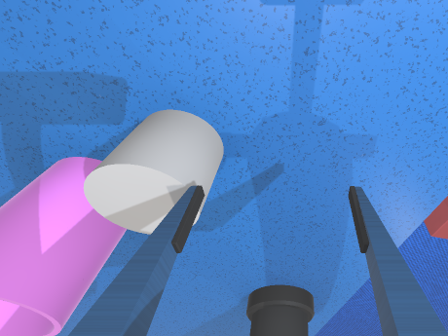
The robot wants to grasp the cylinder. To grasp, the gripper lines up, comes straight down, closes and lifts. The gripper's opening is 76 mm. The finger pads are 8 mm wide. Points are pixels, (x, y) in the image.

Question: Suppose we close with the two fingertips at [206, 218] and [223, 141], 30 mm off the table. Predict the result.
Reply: A finger catches its edge, and pushes it aside.
